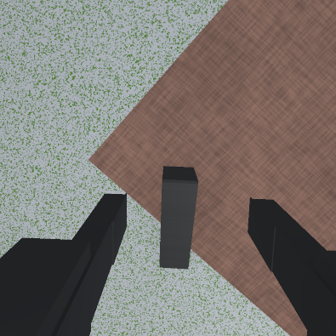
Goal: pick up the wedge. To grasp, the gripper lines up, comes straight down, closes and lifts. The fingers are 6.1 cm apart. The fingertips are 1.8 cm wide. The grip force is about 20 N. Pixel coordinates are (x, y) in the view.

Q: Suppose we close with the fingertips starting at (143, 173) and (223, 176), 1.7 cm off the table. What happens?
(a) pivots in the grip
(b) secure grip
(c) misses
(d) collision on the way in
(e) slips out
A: b
